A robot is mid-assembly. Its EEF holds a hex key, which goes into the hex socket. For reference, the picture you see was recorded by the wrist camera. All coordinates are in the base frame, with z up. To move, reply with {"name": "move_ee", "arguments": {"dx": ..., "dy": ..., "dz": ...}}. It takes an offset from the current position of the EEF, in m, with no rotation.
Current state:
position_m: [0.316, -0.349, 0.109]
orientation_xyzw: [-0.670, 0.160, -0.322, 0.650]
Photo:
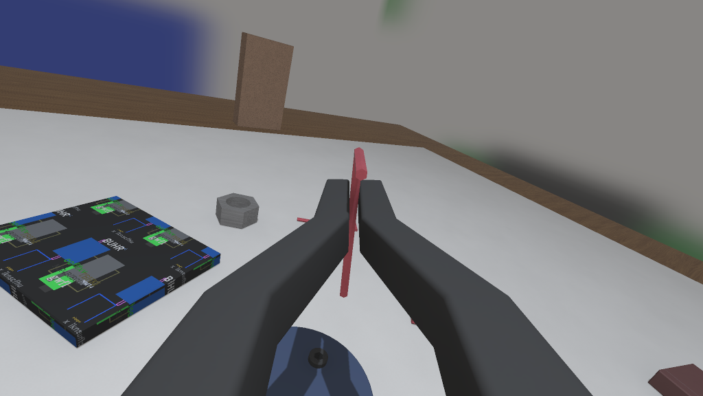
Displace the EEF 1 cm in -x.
{"name": "move_ee", "arguments": {"dx": -0.010, "dy": 0.000, "dz": 0.000}}
